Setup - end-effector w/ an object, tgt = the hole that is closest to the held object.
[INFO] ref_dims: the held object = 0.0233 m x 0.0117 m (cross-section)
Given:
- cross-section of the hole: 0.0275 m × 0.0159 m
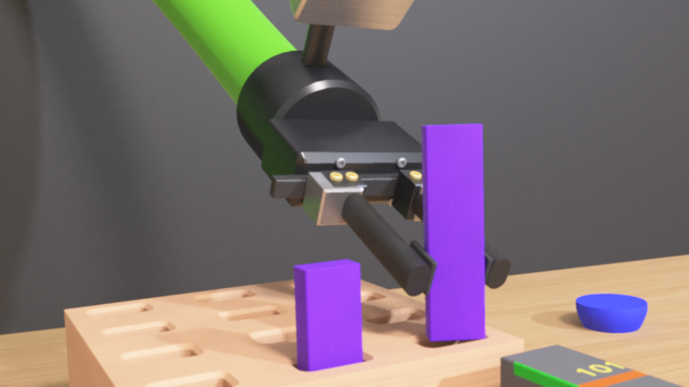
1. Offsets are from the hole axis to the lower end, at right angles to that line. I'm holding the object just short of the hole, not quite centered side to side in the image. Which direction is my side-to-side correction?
Leftward.

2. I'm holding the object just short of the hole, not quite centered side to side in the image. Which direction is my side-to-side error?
Rightward.

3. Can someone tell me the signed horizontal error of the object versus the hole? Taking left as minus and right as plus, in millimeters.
+2.9 mm
